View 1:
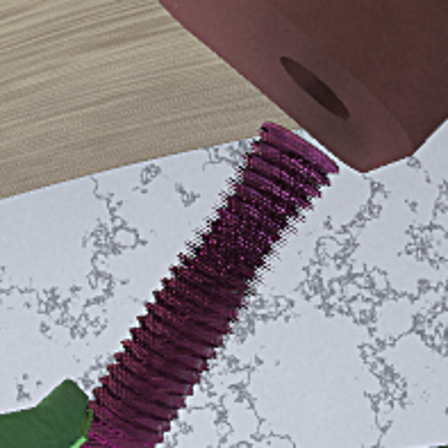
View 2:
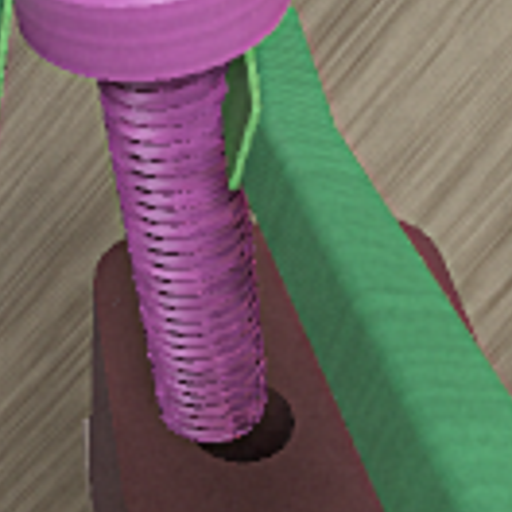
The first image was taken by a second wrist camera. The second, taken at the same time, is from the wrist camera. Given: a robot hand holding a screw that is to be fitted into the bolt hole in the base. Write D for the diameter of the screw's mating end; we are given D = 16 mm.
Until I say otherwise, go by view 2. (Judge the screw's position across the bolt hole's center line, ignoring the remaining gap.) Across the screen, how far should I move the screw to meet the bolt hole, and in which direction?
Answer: 4.1 mm to the right

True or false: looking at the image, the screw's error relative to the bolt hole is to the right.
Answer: False

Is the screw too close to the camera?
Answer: Yes.

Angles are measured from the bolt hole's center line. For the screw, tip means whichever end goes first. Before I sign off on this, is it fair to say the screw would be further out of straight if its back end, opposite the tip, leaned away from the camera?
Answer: No

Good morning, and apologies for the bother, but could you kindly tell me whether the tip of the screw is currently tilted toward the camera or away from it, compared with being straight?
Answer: Away

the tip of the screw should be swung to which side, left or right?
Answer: left

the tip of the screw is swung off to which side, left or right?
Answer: right

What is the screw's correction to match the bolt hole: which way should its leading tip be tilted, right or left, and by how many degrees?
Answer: Left, 9 degrees
